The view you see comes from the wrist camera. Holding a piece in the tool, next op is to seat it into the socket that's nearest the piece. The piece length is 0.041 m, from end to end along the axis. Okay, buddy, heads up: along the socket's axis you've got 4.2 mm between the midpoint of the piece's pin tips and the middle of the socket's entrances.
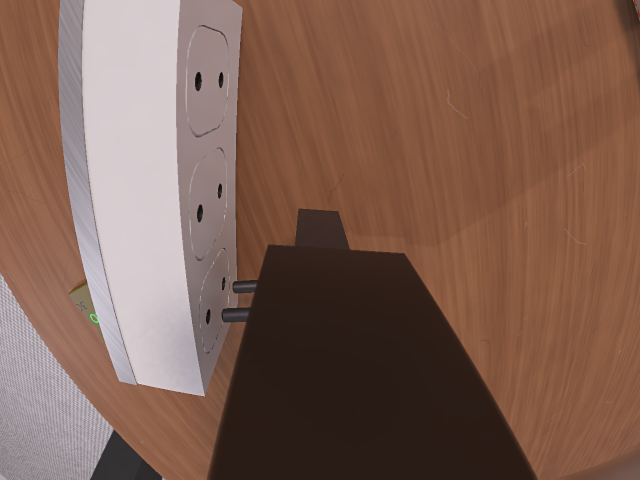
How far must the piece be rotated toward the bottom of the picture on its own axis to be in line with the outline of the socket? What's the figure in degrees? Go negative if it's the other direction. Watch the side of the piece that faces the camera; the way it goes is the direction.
6
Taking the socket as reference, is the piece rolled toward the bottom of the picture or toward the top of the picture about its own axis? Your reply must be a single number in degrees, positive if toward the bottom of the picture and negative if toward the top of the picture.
-6
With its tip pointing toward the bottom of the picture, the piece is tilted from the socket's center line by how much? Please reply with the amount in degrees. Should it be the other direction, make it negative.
9
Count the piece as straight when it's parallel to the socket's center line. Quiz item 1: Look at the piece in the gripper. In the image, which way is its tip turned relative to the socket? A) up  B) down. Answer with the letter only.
B
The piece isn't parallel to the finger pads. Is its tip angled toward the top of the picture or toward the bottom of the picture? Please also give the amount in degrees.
down, 8°
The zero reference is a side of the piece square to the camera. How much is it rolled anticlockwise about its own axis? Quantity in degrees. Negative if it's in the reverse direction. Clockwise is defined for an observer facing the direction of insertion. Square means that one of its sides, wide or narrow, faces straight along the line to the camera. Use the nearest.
28
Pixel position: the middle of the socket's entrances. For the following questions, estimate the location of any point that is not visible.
[216, 299]
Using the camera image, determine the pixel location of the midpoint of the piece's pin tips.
[228, 300]
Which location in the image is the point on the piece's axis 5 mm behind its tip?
[243, 299]
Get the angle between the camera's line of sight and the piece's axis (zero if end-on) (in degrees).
76°
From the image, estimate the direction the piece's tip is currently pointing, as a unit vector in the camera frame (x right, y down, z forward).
[-1.00, 0.07, -0.01]
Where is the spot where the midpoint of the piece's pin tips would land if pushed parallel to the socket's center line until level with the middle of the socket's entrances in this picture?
[216, 299]
